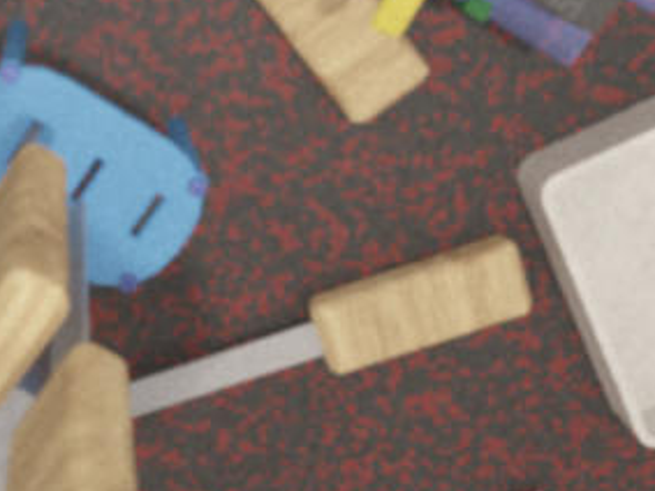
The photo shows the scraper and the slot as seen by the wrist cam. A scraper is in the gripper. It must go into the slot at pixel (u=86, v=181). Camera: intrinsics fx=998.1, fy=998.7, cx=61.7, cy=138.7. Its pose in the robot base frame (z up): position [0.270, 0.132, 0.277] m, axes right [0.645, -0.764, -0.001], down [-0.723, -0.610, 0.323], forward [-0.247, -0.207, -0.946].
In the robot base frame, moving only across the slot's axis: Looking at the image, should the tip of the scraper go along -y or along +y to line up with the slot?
+y
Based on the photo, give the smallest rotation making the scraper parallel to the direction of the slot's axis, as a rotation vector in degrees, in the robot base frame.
[0, 2, 0]
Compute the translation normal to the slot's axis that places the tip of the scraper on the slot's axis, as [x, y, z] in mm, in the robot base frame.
[6.4, 1.3, 0.0]
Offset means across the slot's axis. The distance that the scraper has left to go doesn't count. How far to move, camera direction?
5.5 mm toward the camera.
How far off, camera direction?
5.5 mm too far from the camera.
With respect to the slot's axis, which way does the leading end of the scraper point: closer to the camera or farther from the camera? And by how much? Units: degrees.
Closer, 1.4°
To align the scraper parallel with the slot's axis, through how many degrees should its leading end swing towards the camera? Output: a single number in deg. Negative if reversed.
-1.4
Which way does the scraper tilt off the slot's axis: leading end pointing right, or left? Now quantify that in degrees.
Right, 1.0°
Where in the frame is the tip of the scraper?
(72, 206)
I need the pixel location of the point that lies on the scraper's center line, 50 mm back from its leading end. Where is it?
(70, 321)
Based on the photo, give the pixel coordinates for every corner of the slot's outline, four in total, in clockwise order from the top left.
(96, 158), (104, 163), (76, 204), (68, 199)
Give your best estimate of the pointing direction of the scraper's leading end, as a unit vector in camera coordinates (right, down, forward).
[0.02, -0.35, 0.94]
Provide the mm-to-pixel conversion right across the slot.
4.5
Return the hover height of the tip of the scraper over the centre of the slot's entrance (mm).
0.4 mm
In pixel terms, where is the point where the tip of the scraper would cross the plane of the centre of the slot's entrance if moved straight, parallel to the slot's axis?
(72, 205)
